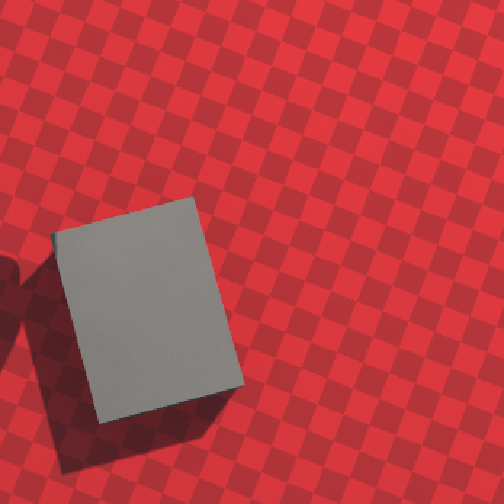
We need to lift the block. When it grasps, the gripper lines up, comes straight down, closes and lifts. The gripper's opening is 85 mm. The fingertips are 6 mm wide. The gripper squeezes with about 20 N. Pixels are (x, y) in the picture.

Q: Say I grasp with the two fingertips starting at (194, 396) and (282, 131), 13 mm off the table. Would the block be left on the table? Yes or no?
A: Yes
